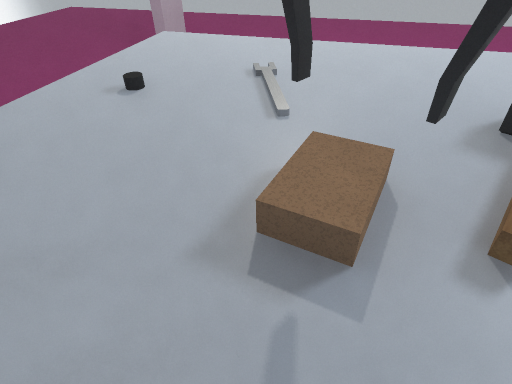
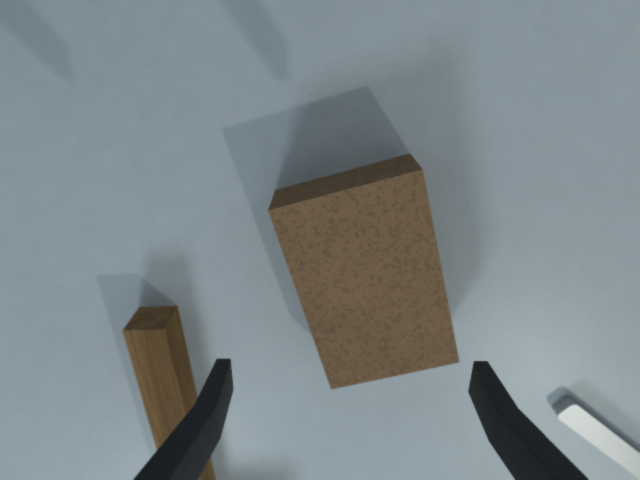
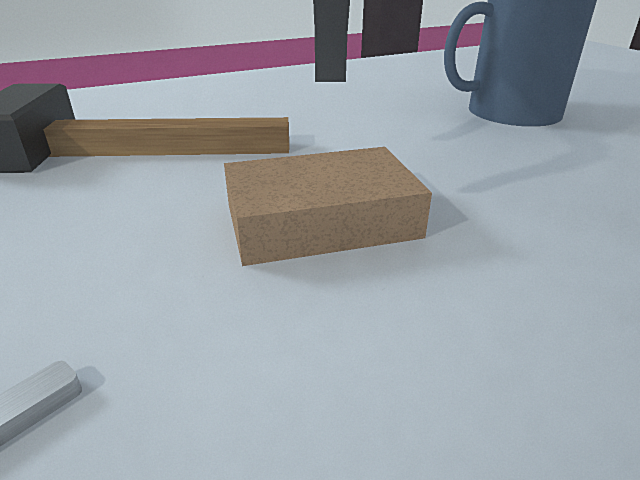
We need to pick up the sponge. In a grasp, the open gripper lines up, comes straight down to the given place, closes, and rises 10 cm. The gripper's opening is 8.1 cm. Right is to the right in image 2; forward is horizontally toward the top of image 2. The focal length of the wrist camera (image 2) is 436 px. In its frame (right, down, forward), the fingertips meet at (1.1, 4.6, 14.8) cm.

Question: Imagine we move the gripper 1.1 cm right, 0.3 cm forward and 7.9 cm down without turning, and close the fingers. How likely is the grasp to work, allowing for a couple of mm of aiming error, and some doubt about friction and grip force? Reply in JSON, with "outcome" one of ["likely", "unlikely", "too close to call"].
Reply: {"outcome": "likely"}
